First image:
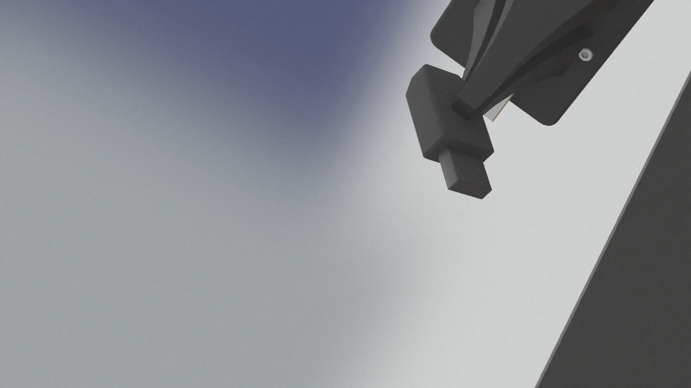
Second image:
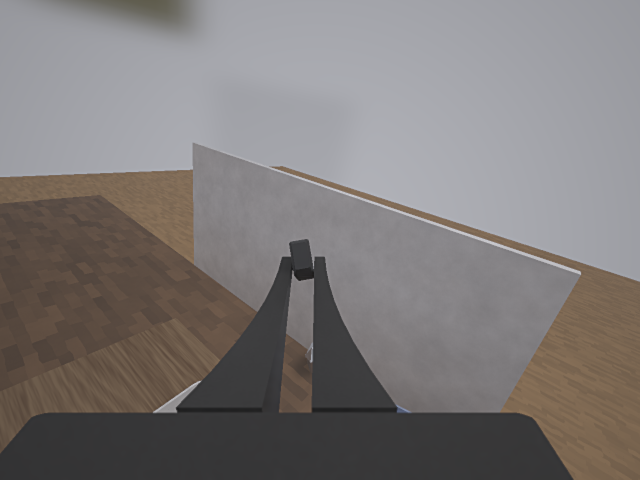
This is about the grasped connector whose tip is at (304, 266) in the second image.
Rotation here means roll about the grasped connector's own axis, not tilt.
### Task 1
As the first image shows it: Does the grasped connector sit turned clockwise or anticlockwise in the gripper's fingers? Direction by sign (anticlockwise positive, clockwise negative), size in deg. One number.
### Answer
-10
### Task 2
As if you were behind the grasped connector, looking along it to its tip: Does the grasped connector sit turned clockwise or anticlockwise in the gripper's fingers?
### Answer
Anticlockwise
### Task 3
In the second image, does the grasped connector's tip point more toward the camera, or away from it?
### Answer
Away
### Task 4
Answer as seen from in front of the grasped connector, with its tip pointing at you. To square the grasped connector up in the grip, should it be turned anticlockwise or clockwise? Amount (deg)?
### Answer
10° anticlockwise
